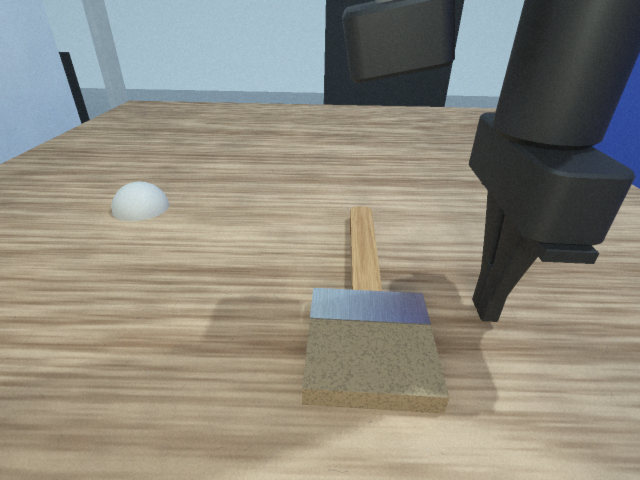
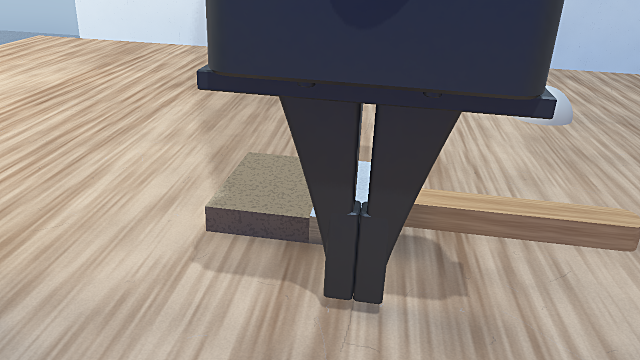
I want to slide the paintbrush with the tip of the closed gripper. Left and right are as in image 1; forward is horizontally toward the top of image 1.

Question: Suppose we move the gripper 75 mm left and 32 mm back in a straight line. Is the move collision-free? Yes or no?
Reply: No
